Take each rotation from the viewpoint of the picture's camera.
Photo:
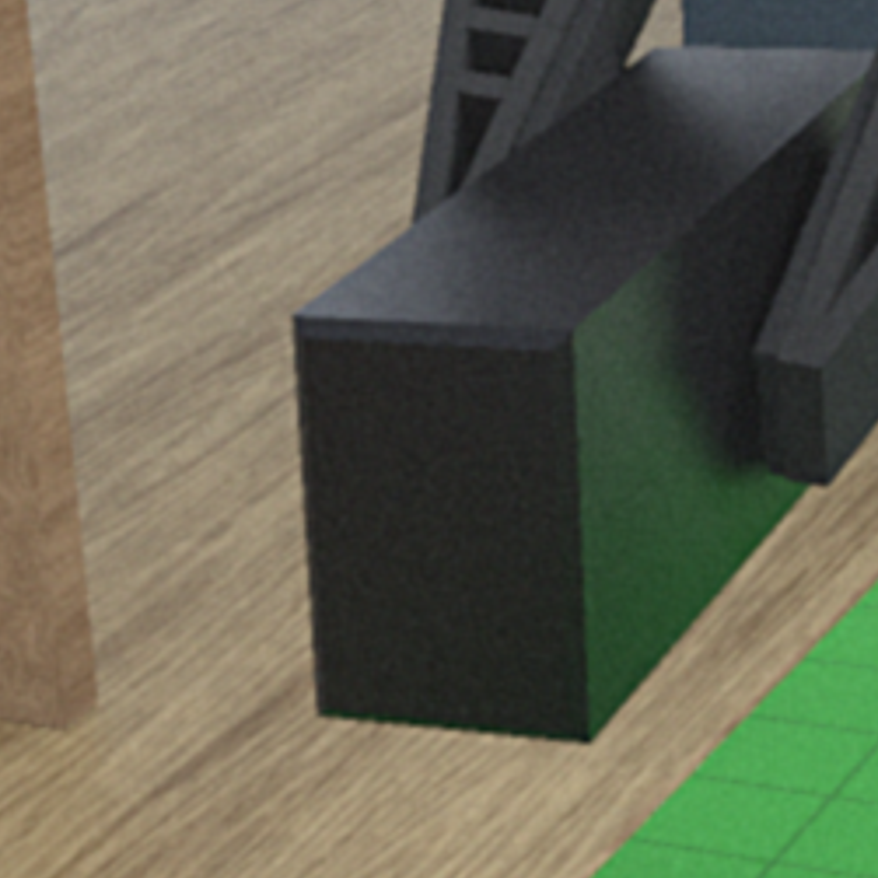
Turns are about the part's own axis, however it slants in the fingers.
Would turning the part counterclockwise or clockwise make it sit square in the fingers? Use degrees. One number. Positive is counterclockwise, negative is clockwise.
-8
